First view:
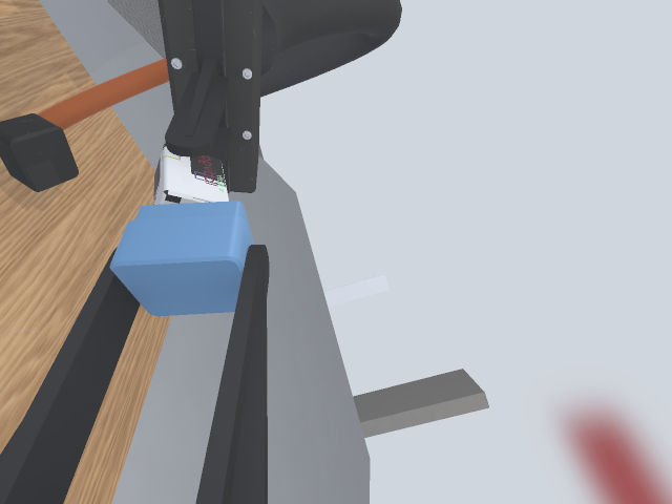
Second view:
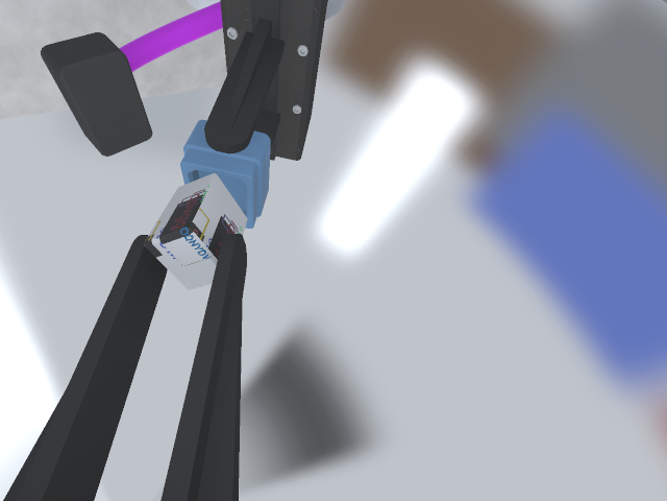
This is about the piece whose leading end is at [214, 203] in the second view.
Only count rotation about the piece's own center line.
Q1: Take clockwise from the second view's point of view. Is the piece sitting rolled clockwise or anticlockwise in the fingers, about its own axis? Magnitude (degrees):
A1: anticlockwise, 21°

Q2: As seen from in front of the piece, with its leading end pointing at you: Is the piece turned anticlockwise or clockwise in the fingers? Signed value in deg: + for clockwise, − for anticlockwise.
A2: 21
